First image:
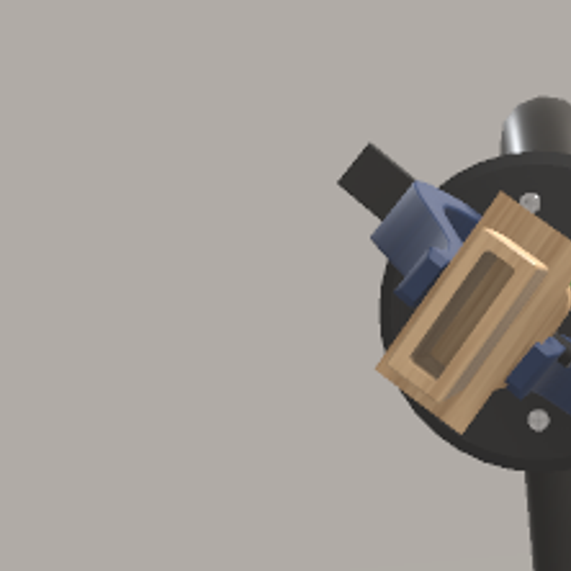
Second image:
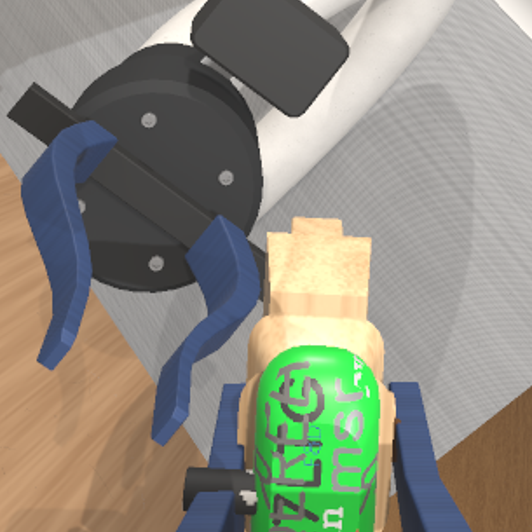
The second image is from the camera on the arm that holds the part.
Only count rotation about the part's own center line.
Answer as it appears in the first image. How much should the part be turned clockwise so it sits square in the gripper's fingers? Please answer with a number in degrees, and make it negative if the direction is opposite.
4

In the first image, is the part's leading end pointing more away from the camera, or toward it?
toward

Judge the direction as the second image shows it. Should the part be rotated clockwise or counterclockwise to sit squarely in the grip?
counterclockwise

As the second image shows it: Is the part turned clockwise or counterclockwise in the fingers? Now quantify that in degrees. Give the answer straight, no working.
clockwise, 4°
